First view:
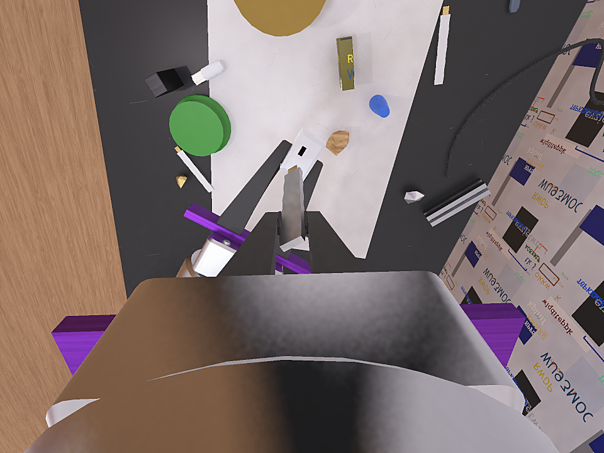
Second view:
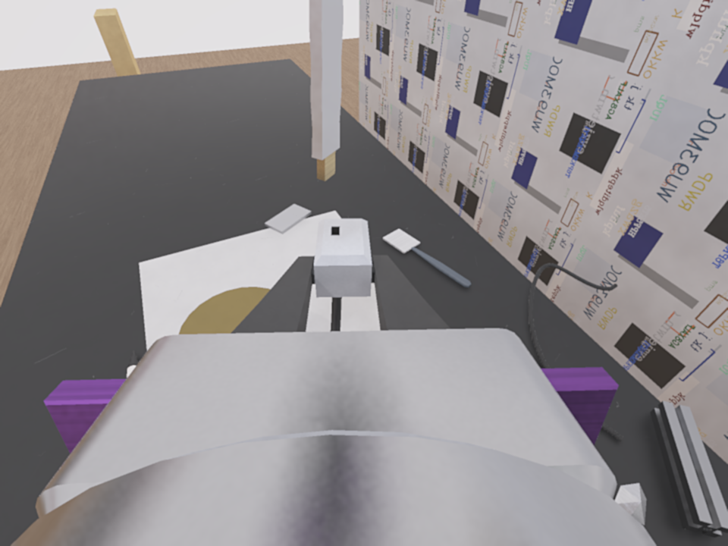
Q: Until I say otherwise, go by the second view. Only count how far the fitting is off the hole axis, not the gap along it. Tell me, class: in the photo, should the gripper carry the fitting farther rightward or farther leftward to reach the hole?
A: It should carry it farther rightward.

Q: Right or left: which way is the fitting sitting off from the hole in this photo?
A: left

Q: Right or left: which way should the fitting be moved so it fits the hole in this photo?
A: right

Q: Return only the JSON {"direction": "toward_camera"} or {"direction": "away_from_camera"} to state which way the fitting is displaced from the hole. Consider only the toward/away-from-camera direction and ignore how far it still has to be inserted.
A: {"direction": "toward_camera"}

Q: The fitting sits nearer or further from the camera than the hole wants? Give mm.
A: Nearer, 7.5 mm.

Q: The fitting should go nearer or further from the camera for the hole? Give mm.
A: Further, 7.5 mm.

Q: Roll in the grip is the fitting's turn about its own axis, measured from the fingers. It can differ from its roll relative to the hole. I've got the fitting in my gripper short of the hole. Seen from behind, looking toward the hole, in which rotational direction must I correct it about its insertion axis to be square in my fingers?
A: Clockwise

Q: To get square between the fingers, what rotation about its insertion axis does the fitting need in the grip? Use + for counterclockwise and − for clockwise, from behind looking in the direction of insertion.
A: -30°

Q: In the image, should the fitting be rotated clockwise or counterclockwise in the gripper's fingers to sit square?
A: clockwise

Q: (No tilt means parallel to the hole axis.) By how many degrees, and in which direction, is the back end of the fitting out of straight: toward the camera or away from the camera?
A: 5°, toward the camera

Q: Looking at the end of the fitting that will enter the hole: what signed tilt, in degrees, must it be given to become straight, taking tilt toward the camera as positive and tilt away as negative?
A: 5°

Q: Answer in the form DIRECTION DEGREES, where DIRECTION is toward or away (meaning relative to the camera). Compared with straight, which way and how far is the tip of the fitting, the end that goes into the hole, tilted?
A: away 5

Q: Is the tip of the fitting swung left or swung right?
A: It's swung left.

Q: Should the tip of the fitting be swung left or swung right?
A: It should be swung right.

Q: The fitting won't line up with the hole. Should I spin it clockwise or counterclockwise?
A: Spin it 28° counterclockwise.

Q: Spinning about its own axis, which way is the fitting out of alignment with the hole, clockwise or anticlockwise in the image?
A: It's out clockwise.
